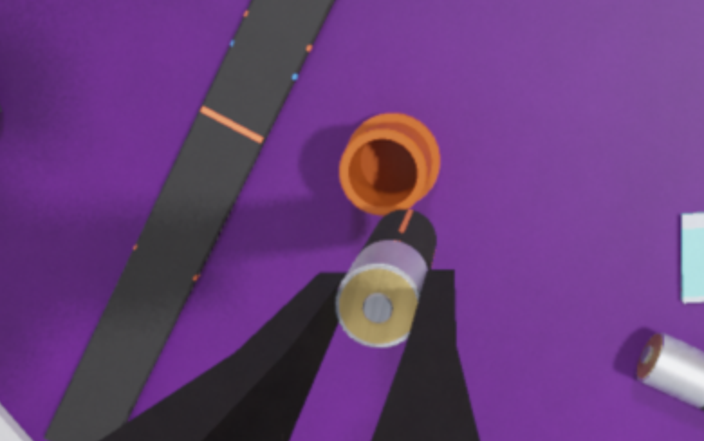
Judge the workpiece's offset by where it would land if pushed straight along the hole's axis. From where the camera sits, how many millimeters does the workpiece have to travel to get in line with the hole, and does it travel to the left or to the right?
5.5 mm, to the left
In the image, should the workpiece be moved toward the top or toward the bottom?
Top
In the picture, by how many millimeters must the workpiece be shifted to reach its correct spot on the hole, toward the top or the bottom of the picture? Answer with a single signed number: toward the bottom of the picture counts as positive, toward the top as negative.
-13.8 mm
